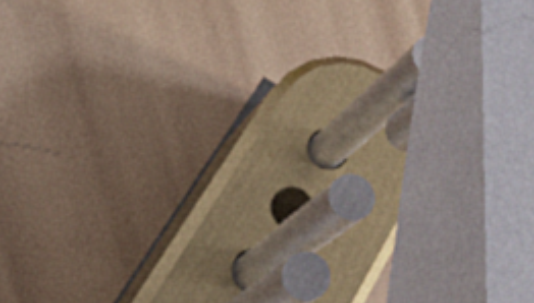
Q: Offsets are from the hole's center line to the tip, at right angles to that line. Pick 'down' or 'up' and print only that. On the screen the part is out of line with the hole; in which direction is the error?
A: up
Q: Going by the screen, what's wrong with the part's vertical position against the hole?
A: It's high
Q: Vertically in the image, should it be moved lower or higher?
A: Lower
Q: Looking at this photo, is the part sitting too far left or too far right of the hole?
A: It's sitting too far right.
